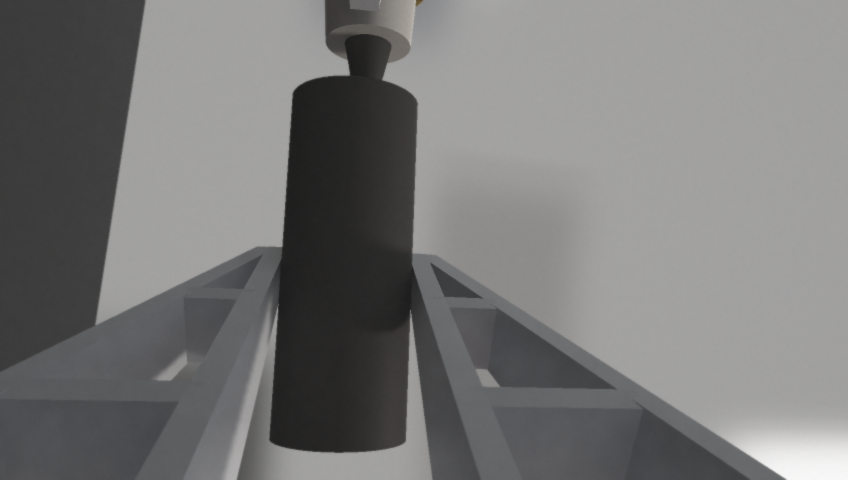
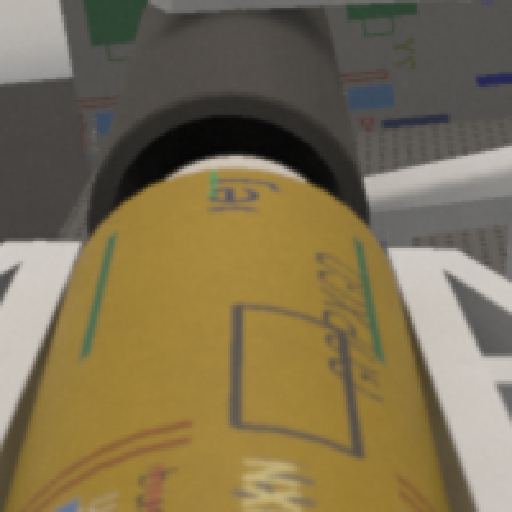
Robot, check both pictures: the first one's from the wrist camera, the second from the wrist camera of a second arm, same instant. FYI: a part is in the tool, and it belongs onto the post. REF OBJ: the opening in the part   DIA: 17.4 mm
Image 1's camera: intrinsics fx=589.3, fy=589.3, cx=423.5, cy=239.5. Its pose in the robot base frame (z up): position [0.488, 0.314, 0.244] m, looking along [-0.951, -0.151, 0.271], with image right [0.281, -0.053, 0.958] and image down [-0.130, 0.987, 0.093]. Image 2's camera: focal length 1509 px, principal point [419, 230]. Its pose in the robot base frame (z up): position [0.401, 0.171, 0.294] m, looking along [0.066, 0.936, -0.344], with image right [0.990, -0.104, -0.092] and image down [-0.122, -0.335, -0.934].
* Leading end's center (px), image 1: [355, 100]
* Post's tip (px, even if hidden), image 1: [366, 85]
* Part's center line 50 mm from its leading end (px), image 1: [340, 408]
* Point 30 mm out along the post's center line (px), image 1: [357, 262]
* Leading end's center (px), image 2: [229, 228]
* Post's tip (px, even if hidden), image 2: [236, 221]
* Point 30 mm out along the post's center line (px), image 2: [239, 104]
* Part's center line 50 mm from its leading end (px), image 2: [235, 58]
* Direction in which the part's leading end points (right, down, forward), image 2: [0.11, 0.36, -0.93]
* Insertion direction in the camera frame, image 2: [0.11, 0.36, -0.93]
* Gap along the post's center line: 2.7 mm
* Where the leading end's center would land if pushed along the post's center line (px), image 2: [229, 241]
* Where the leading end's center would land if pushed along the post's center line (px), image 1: [356, 85]
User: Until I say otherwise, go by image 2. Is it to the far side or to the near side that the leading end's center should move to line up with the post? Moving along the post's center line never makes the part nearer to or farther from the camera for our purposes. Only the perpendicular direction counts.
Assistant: Near side
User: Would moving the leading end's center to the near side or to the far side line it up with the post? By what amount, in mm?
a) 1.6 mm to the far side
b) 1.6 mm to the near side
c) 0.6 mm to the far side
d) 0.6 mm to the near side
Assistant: b
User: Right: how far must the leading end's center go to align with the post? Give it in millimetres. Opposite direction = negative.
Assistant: +0.5
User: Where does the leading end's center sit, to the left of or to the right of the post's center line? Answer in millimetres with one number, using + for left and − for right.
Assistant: +0.5
